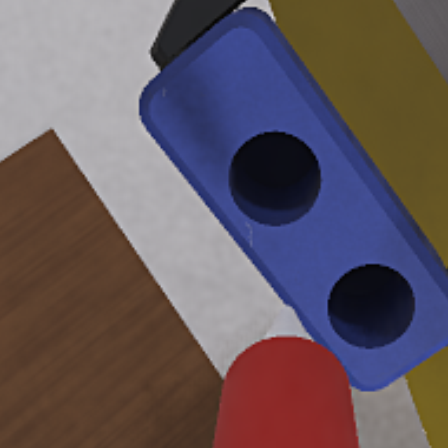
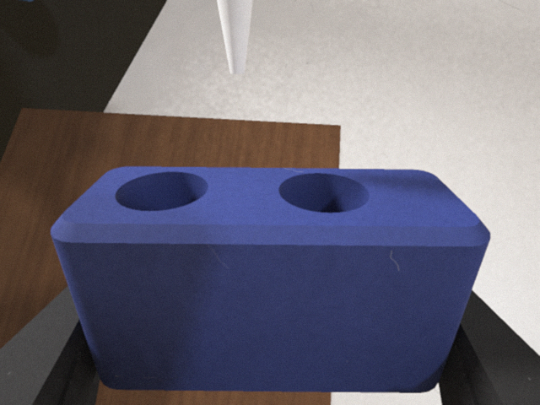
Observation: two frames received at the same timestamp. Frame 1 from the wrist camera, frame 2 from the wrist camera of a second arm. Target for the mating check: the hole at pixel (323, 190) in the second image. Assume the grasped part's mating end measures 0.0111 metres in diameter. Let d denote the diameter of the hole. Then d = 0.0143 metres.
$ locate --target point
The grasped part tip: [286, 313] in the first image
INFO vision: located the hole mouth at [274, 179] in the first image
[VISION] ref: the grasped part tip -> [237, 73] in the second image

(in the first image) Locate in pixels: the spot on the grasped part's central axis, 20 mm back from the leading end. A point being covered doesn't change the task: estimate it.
[286, 362]
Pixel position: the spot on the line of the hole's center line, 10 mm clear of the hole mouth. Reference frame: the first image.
[273, 192]
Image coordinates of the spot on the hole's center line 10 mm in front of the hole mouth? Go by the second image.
[328, 129]
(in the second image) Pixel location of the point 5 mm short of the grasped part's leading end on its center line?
[236, 38]
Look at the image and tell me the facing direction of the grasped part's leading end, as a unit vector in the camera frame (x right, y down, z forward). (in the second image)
[-0.01, 0.88, 0.47]
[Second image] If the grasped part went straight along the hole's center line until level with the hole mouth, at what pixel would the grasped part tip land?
[240, 170]
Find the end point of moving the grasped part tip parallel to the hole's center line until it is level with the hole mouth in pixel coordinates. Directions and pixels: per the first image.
[287, 281]
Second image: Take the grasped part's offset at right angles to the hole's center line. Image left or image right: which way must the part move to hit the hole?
Image right
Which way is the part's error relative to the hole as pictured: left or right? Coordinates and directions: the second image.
Left
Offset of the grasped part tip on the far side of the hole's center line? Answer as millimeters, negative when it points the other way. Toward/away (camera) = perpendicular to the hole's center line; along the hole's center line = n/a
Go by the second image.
7.8
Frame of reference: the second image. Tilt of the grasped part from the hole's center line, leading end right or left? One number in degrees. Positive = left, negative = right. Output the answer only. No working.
0.0
